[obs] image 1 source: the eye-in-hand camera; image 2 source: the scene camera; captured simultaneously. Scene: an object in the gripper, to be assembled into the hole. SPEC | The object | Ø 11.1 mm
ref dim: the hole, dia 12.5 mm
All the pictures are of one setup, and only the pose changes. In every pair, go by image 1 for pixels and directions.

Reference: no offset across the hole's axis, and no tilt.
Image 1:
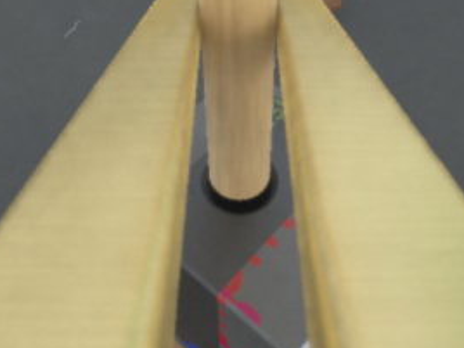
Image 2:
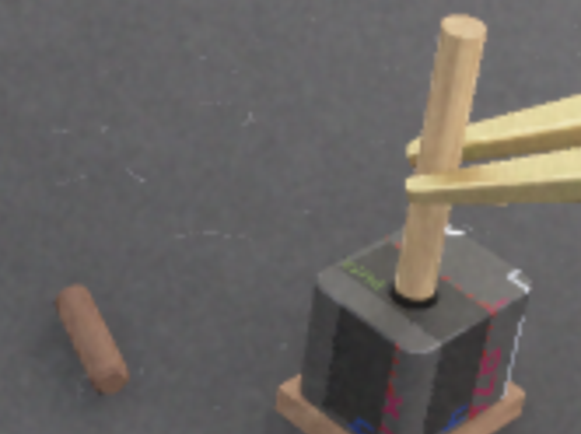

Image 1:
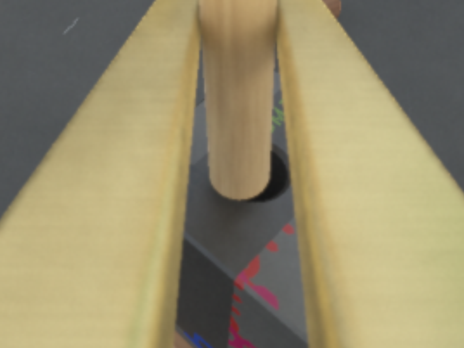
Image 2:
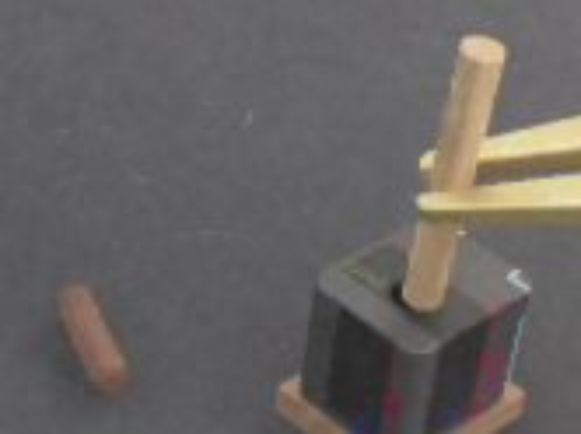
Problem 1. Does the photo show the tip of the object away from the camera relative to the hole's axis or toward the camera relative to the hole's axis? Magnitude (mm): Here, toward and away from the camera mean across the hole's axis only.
toward, 2.5 mm
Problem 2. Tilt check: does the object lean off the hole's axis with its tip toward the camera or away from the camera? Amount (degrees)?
away, 2°
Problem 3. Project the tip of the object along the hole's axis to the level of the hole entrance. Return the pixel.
[238, 178]
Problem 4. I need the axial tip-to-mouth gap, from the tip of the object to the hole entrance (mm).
1.8 mm
